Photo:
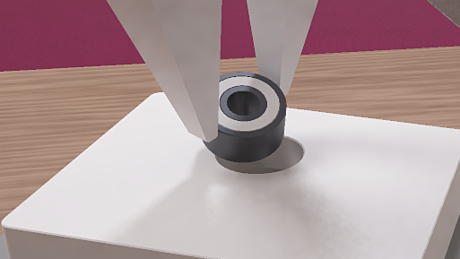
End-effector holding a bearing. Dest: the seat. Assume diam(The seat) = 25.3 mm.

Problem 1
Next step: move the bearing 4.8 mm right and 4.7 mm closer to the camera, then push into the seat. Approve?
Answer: No. Tilt the bearing's upper end 4° left and 26° farther from the camera, pivoting on its leading end. Then make that move, and slide it straight in.
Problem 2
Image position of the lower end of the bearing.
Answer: [242, 129]
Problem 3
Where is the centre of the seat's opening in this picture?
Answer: [260, 152]
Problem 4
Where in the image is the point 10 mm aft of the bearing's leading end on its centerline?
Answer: [243, 107]
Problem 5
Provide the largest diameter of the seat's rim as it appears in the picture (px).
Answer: 87
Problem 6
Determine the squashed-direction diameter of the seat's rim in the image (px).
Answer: 40
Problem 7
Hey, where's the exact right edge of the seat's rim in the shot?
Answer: [303, 150]
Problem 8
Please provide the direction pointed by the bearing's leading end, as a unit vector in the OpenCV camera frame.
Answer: [-0.19, 0.59, 0.79]
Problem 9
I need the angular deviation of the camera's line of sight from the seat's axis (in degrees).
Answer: 63
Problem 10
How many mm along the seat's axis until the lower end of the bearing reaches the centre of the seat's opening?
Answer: 5.6 mm
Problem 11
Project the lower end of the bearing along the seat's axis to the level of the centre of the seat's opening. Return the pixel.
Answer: [243, 146]
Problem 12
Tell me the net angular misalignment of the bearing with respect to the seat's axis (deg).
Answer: 26
